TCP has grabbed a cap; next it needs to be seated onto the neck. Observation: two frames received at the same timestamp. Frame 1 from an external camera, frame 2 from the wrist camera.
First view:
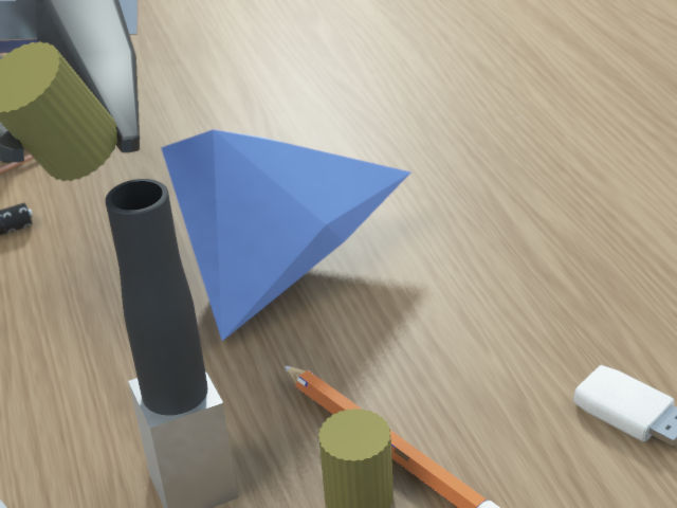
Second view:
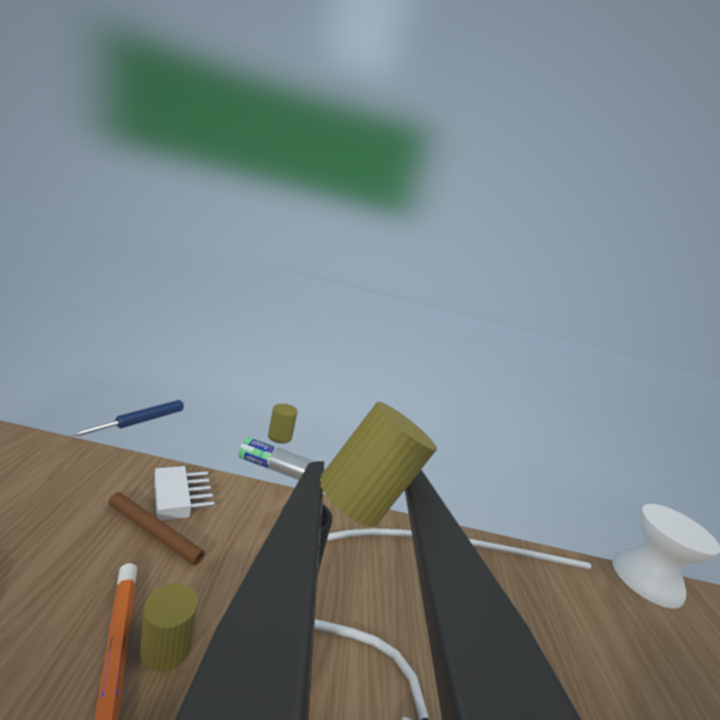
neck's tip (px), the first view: (136, 195)
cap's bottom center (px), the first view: (81, 146)
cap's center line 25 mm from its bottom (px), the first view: (28, 86)
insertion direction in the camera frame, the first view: [0.06, 0.80, 0.60]
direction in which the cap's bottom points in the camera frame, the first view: [0.35, 0.53, 0.77]
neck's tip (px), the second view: (307, 514)
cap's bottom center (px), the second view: (349, 498)
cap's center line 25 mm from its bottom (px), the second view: (399, 434)
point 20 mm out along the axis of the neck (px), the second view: (319, 464)
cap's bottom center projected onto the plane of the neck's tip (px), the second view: (338, 535)
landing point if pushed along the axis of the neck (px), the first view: (91, 193)

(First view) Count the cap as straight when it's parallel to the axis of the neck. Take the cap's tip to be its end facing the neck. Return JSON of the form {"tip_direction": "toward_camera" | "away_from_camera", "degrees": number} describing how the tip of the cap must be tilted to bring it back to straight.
{"tip_direction": "toward_camera", "degrees": 13.1}

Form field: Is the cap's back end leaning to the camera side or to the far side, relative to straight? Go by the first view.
The back end leans 13.1° to the camera side.

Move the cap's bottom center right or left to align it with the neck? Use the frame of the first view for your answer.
right

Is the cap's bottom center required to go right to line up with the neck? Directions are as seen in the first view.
yes

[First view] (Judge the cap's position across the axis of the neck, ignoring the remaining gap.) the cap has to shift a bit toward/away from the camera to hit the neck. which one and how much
toward, 5.4 mm

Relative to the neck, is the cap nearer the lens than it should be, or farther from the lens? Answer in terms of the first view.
Farther

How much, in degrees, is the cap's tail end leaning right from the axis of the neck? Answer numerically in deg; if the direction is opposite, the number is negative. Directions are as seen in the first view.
-21.7

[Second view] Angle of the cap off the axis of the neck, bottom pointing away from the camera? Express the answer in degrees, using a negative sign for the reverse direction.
-13.0

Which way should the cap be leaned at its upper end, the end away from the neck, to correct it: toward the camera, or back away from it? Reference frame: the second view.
Toward the camera
